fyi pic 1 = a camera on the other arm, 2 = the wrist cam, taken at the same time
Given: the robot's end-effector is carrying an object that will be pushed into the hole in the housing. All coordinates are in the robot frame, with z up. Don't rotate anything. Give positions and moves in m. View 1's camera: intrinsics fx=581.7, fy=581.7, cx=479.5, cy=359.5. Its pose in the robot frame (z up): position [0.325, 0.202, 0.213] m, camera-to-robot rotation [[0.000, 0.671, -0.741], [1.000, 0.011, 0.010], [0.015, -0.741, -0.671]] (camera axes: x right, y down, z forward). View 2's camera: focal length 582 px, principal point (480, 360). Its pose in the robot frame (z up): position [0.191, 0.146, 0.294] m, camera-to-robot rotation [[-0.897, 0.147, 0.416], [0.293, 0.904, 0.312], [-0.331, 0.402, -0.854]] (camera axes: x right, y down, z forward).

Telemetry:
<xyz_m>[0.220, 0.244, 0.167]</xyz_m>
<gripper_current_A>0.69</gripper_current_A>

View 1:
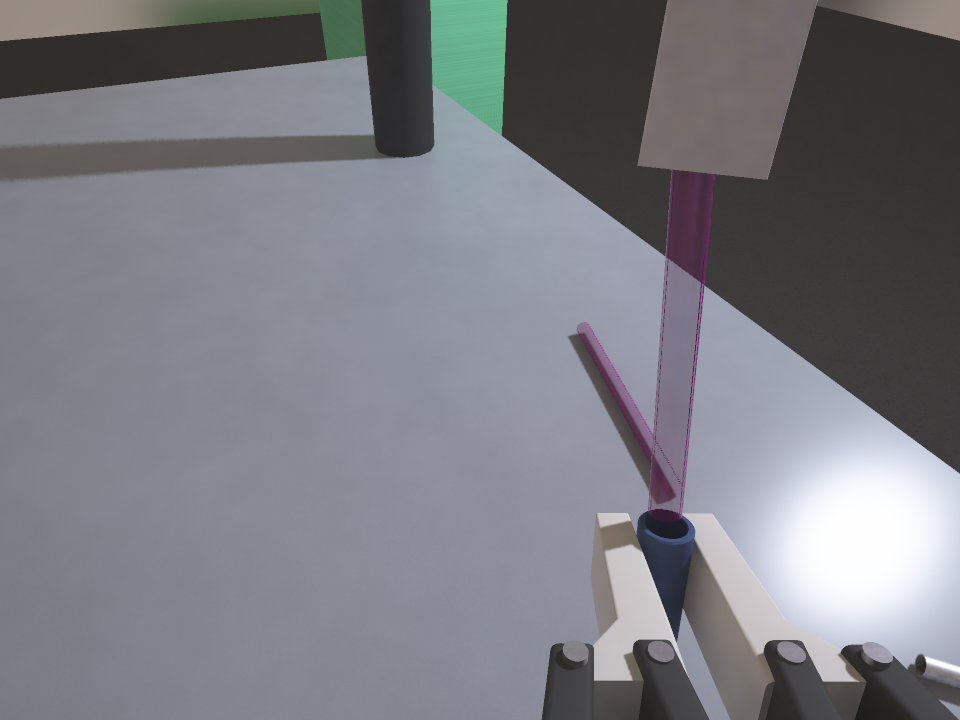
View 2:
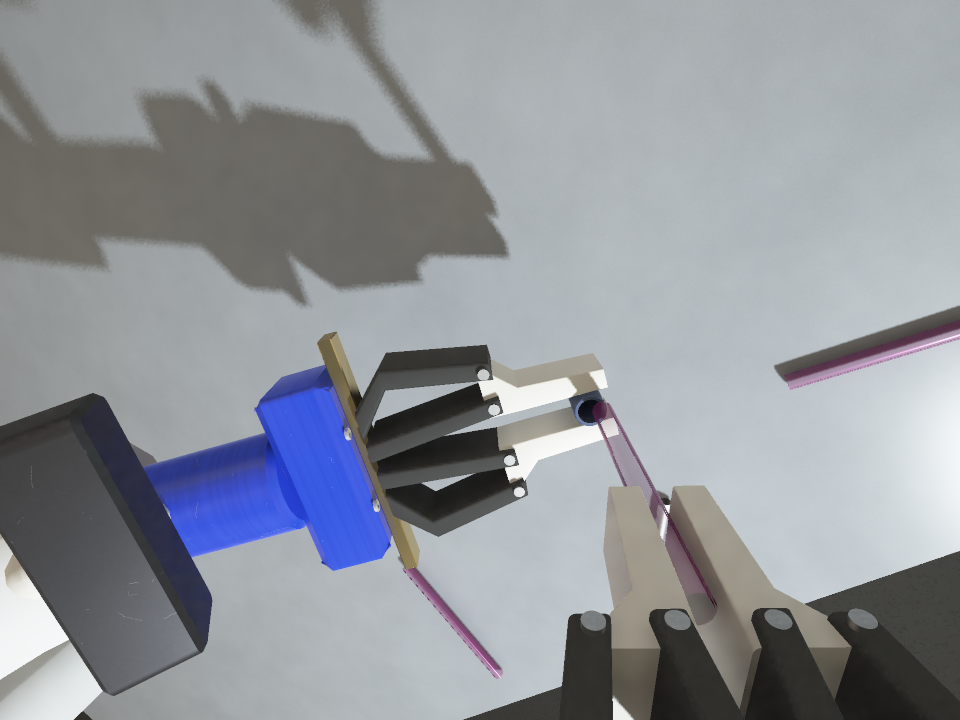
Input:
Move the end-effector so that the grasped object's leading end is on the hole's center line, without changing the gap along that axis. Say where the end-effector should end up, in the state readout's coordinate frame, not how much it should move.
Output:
[0.224, 0.243, 0.169]
